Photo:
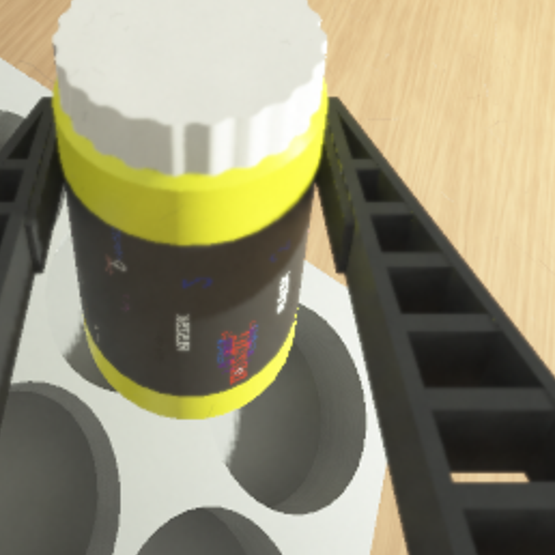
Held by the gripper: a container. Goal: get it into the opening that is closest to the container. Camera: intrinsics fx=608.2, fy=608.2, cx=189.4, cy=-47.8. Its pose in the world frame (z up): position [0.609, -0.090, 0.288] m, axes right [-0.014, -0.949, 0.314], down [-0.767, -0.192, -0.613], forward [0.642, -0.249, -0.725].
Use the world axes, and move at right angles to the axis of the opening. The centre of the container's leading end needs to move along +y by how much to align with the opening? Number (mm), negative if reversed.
5.2
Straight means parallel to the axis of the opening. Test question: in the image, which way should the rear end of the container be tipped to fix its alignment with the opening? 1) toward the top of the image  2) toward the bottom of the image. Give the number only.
2
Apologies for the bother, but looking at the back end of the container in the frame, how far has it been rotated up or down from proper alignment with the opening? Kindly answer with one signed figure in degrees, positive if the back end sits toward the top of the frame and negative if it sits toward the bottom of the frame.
+21°
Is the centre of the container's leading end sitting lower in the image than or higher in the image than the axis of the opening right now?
Lower
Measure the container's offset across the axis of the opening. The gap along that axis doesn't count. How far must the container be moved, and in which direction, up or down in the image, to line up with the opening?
12.6 mm up
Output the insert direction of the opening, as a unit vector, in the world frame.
[0.00, 0.00, -1.00]
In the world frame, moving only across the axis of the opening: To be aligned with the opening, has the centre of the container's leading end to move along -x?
No
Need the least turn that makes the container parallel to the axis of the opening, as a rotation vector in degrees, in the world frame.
[17, -22, 0]
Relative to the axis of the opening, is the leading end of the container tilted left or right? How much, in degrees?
Right, 17 deg
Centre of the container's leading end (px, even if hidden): (189, 303)
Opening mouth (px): (131, 289)
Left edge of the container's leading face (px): (92, 315)
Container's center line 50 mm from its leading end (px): (189, 180)
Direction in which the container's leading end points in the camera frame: [0.00, 0.88, 0.48]
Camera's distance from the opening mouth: 24.5 cm
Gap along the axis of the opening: 49.1 mm
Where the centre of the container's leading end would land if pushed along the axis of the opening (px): (144, 331)
